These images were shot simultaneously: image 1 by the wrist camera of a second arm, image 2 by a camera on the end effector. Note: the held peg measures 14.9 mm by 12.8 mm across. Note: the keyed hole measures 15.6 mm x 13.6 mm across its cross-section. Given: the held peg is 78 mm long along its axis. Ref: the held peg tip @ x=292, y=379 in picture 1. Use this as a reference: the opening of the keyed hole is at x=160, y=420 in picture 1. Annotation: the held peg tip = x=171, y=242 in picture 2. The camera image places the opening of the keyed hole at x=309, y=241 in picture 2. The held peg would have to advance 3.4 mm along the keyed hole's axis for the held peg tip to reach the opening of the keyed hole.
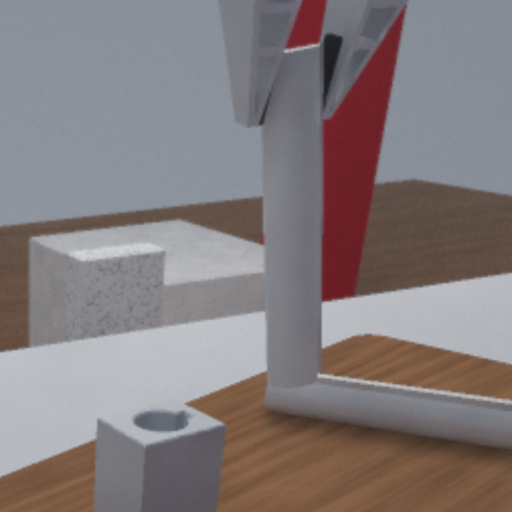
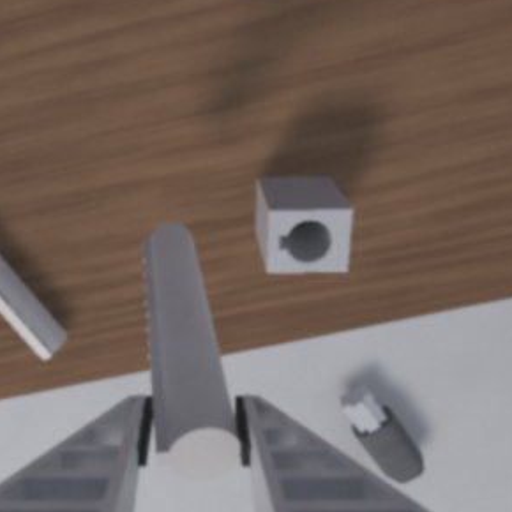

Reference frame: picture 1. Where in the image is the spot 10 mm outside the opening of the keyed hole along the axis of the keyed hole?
x=163, y=383
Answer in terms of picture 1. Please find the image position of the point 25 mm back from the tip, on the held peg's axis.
x=291, y=286
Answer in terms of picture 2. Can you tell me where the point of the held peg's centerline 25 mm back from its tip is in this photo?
x=178, y=288
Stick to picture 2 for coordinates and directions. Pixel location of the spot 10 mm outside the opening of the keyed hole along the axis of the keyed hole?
x=315, y=255
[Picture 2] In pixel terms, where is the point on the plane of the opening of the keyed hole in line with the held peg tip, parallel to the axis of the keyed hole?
x=171, y=238
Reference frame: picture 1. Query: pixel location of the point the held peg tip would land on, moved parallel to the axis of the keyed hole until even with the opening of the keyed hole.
x=290, y=391
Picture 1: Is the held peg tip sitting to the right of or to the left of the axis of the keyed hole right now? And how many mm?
Right, 32 mm
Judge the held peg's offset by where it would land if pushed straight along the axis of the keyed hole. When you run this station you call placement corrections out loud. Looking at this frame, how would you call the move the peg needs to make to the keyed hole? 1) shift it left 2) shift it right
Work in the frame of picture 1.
1
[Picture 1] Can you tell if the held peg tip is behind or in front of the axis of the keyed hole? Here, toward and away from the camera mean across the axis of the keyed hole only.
Behind
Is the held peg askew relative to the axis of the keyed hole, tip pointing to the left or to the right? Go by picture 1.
Right
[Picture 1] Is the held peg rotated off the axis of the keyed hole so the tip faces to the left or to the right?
Right
